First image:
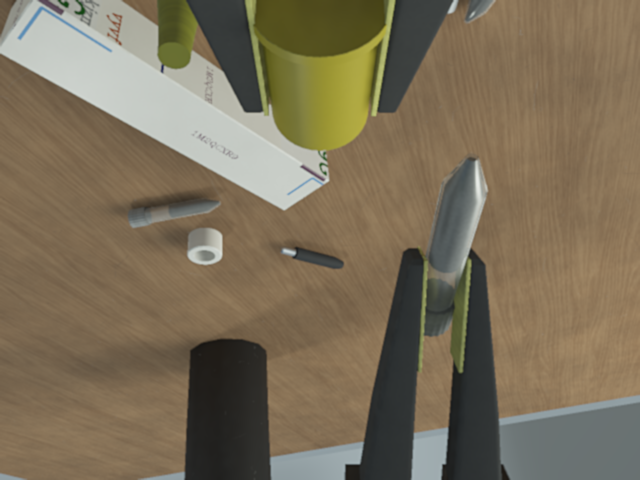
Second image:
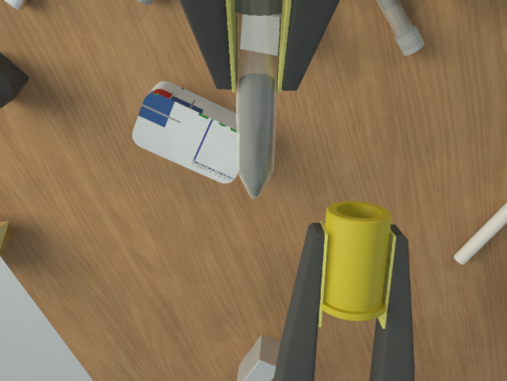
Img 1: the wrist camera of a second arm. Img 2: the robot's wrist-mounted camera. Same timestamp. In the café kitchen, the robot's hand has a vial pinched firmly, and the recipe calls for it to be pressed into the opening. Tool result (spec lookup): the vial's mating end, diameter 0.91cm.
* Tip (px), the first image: [472, 157]
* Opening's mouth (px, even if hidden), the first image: [319, 109]
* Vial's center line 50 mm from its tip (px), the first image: [433, 303]
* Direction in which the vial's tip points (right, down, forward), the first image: [0.00, -0.64, -0.77]
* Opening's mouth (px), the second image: [358, 210]
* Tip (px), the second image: [254, 196]
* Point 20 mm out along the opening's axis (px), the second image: [365, 138]
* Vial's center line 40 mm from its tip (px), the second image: [257, 41]
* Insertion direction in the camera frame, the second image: [-0.02, 0.96, 0.29]
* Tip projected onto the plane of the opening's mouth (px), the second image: [254, 216]
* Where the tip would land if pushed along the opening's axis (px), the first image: [480, 142]

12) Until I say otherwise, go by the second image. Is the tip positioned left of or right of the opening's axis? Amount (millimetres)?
Left, 28 mm

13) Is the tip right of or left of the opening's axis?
Left

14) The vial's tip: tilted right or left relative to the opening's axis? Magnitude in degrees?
Left, 2.2°

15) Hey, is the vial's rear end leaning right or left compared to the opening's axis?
Right

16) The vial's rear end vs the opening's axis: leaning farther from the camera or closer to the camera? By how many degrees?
Closer, 19.4°

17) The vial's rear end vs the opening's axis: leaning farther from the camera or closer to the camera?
Closer

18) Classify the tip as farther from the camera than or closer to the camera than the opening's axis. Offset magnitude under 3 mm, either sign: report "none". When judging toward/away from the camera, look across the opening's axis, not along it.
Closer

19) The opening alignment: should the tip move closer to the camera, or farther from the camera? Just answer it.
Farther

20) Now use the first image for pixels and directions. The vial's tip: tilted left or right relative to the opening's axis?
Left

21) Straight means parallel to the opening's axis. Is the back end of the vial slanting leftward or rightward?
It slants rightward.
